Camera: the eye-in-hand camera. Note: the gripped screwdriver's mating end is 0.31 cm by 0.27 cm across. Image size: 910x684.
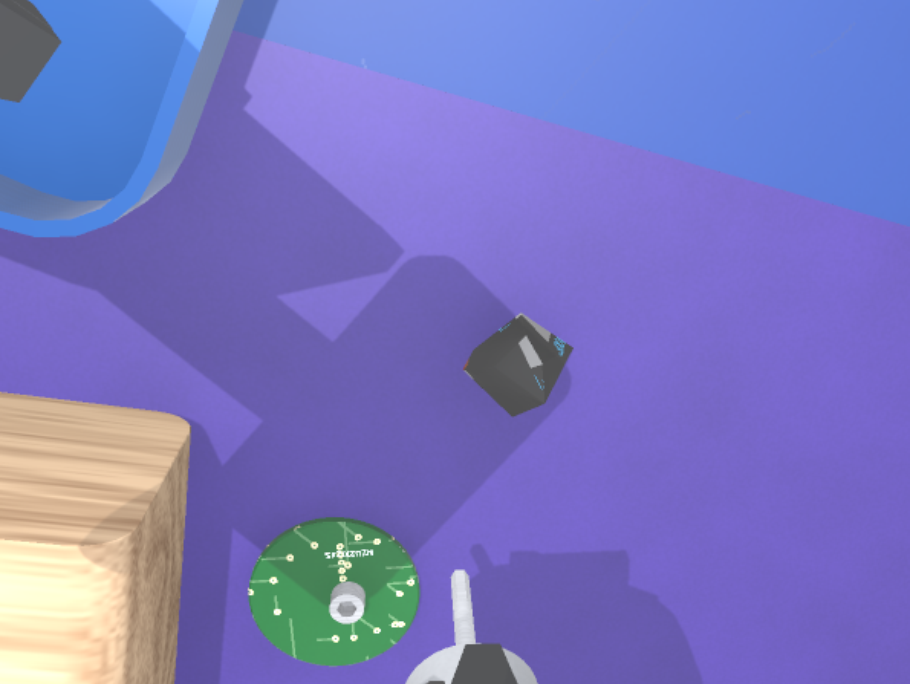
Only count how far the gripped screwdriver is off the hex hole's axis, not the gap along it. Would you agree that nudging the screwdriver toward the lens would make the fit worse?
Yes
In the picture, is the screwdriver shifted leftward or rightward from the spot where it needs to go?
It's shifted rightward.
